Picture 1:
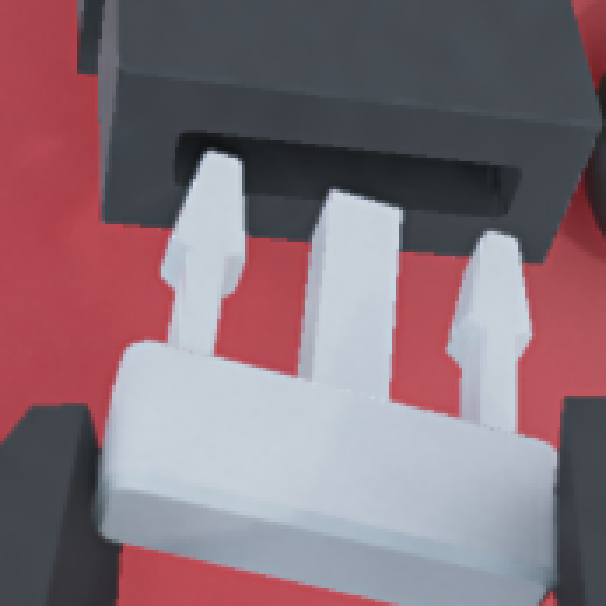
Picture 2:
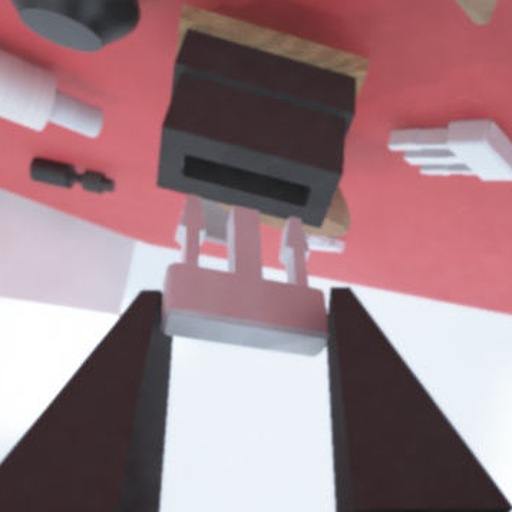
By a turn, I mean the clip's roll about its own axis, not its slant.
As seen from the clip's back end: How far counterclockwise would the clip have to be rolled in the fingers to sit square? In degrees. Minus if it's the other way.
19.6

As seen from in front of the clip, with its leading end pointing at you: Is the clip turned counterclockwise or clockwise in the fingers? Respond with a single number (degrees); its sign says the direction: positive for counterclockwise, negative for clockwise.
19.6

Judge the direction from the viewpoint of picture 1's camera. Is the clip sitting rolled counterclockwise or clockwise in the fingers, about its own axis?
clockwise

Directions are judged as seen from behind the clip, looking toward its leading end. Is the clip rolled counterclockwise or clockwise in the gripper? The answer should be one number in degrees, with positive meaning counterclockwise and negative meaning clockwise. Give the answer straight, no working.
-19.6
